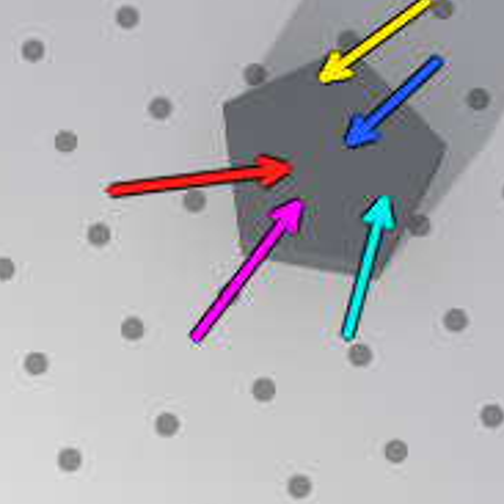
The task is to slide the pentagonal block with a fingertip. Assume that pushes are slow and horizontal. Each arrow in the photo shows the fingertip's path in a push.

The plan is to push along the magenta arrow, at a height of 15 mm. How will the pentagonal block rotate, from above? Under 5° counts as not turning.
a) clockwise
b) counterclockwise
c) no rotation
c
